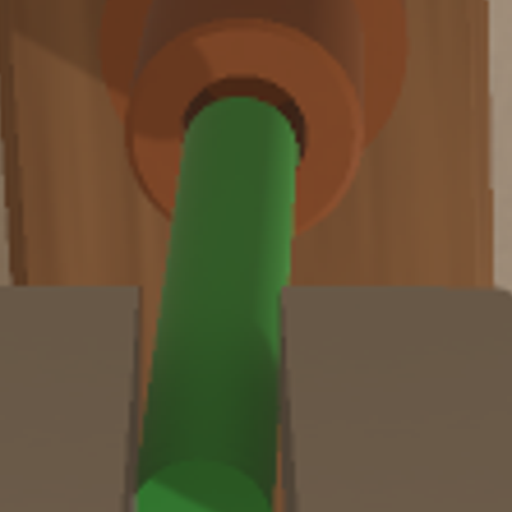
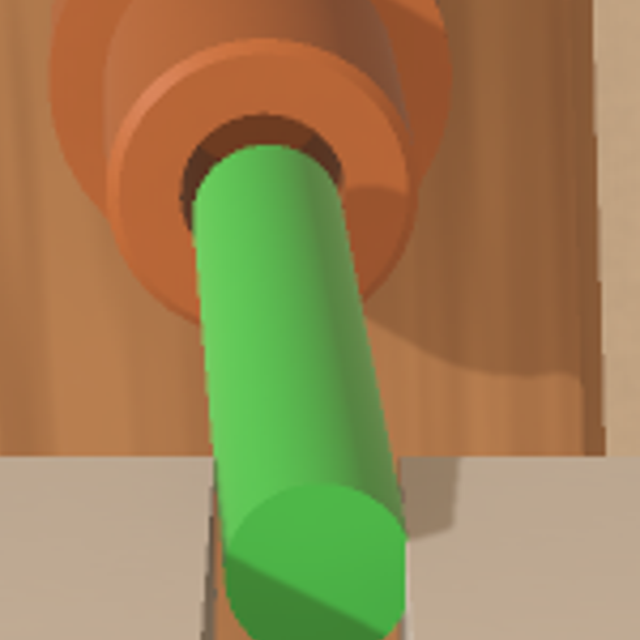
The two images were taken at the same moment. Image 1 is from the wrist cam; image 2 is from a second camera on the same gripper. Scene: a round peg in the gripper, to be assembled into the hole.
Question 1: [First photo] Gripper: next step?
Tilt the round peg's rear end 3° closer to the camera, pivoting on its leading end. Then slide it straight in.
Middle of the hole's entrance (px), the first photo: (243, 136)
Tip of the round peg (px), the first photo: (240, 150)
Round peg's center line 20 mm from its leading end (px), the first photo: (220, 335)
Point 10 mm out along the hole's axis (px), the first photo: (235, 210)
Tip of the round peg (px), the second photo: (267, 217)
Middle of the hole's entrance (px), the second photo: (263, 193)
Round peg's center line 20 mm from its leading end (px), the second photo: (293, 392)
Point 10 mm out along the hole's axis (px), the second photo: (274, 287)
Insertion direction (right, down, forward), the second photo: [-0.04, -0.33, 0.94]
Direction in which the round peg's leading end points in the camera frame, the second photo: [-0.04, -0.29, 0.96]
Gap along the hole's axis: 2.3 mm
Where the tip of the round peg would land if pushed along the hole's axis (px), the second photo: (265, 196)
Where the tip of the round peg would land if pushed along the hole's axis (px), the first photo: (242, 134)

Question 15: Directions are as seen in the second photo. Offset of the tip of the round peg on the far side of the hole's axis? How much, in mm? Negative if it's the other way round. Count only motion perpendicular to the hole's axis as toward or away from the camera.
+0.1
